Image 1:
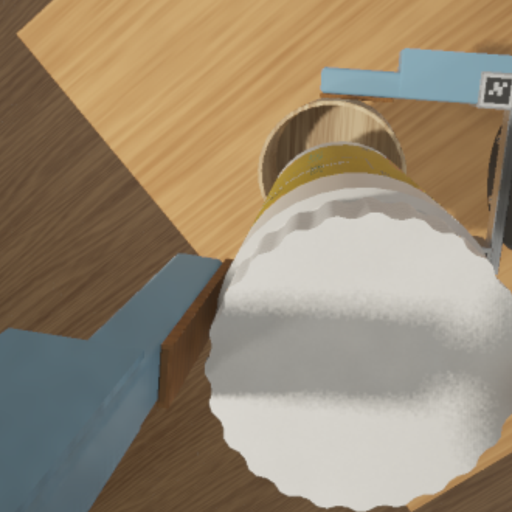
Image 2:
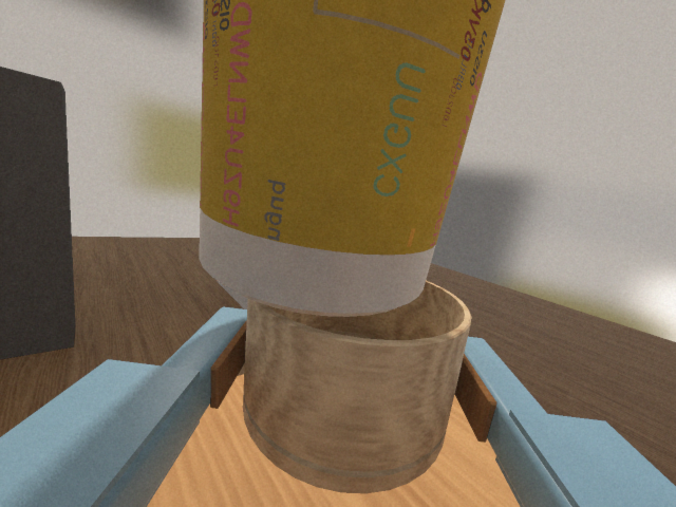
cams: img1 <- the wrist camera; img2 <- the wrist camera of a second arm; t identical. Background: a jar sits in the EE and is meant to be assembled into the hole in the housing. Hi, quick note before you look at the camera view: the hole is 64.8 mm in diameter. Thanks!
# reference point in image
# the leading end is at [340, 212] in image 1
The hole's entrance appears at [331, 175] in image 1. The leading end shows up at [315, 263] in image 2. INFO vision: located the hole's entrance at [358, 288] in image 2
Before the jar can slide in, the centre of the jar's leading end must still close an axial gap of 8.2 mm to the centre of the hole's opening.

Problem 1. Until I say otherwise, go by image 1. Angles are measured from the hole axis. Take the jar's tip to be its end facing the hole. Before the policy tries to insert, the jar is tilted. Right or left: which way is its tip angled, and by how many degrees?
Left, 5 degrees
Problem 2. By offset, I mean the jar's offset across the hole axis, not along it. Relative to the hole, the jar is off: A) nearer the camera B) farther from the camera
B
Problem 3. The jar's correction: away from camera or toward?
Toward the camera.
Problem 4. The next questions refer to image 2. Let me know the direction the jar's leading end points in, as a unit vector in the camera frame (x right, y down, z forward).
[-0.16, 0.94, 0.31]
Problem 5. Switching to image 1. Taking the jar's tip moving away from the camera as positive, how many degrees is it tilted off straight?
4°
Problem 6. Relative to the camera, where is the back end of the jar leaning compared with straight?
Toward the camera
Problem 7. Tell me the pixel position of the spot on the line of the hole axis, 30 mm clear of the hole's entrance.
[325, 193]
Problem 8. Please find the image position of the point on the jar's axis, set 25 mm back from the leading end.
[343, 229]
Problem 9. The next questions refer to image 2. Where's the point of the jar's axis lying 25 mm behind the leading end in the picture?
[328, 179]
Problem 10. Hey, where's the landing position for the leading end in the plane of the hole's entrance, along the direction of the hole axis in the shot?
[313, 289]
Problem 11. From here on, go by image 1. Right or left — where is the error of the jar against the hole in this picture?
Right
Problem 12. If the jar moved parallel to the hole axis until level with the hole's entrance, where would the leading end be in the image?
[341, 206]
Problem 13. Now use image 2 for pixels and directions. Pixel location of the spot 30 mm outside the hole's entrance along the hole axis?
[370, 195]
